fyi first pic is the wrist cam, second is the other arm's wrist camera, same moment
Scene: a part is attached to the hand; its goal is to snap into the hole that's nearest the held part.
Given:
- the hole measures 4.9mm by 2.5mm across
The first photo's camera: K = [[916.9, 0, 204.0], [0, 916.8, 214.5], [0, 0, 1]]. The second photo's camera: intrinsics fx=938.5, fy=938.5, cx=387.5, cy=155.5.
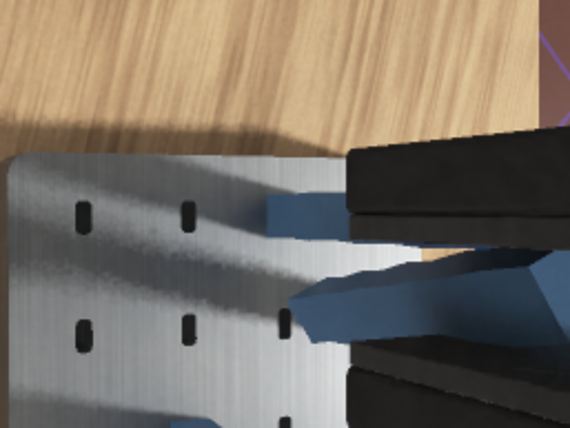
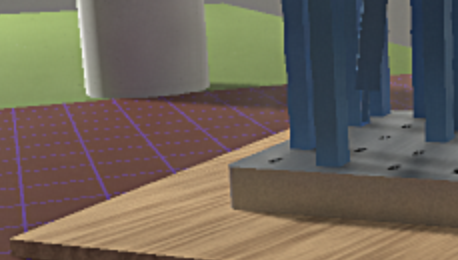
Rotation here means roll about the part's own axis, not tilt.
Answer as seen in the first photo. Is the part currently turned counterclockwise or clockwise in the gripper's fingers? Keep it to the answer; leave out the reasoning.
Counterclockwise
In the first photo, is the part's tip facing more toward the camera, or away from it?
Away
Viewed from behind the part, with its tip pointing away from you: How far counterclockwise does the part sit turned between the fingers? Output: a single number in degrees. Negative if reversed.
+27
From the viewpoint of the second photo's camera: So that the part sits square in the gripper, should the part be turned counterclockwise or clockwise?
Clockwise
